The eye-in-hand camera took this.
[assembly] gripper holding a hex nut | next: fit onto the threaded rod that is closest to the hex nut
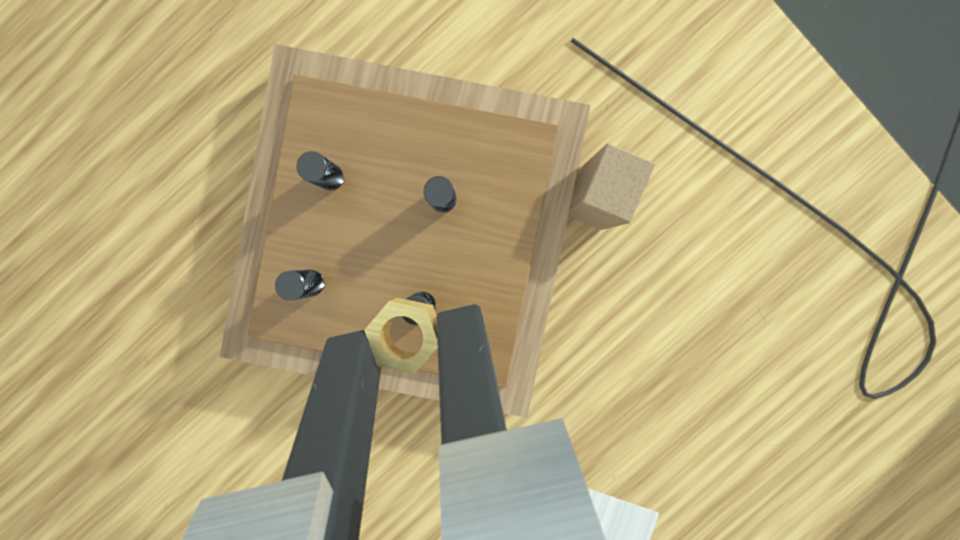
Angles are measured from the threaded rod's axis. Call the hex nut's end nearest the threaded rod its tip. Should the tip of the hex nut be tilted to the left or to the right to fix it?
The tip should be tilted to the left.

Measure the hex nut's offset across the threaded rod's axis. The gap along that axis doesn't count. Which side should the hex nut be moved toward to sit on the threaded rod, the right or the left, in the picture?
left

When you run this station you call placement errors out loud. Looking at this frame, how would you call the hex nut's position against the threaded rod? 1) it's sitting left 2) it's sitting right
2

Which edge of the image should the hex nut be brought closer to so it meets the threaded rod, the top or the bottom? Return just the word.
top

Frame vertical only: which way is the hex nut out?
Toward the bottom
